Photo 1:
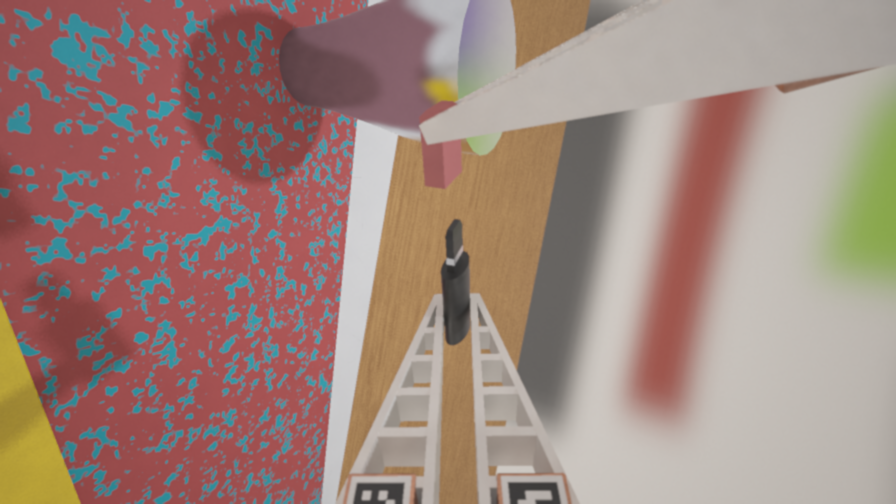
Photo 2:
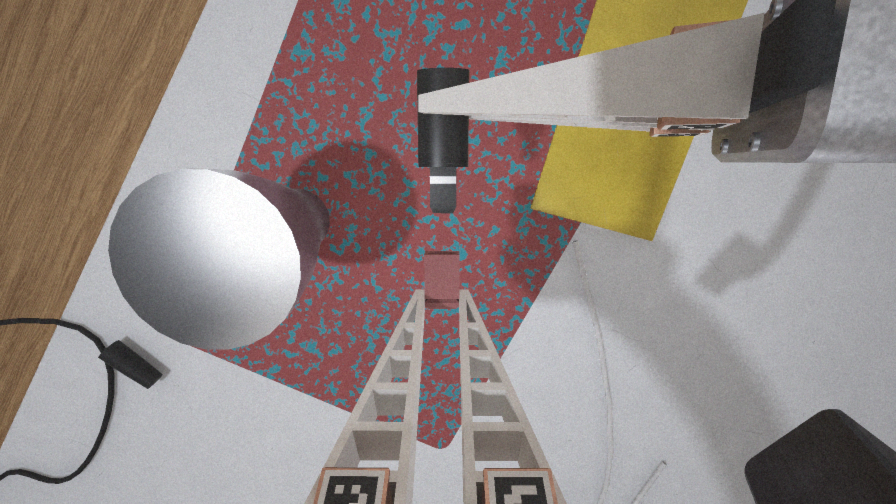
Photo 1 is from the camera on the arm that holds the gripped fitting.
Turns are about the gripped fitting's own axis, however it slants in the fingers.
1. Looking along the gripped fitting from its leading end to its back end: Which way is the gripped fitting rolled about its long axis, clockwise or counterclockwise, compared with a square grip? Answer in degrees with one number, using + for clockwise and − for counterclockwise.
+19
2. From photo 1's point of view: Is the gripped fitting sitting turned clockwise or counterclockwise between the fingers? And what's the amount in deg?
Clockwise, 19°
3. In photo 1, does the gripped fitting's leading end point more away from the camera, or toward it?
Toward
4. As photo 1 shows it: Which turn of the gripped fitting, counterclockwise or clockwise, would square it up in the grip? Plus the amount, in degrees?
Counterclockwise, 19°
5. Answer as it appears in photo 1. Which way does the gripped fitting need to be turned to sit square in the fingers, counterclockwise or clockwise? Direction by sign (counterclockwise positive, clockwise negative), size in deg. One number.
+19
